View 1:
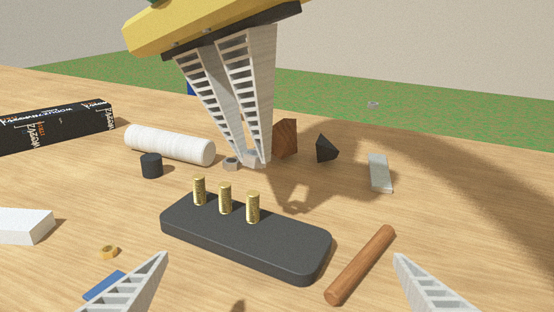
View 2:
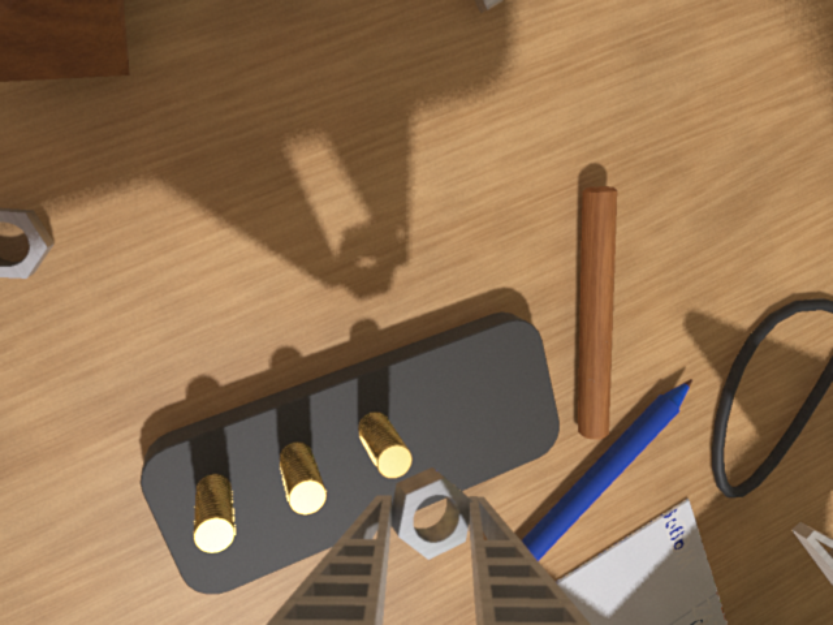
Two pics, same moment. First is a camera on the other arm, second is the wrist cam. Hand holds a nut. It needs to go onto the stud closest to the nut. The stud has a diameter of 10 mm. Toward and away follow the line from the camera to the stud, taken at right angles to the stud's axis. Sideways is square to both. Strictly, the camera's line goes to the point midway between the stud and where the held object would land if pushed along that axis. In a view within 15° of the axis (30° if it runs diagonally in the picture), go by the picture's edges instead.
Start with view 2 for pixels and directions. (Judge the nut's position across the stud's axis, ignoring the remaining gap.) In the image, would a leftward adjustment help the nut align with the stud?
Yes
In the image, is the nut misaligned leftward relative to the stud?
No
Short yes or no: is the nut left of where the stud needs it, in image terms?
No
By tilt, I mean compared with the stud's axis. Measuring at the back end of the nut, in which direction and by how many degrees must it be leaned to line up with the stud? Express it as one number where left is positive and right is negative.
+4.7°
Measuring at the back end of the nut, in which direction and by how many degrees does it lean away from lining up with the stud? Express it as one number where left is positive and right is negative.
-4.7°
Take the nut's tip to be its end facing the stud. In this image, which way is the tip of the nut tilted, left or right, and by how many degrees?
Left, 4.7 degrees
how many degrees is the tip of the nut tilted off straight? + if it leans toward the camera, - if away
-8.0°
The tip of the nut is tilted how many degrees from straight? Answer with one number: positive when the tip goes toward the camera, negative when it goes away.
-8.0°
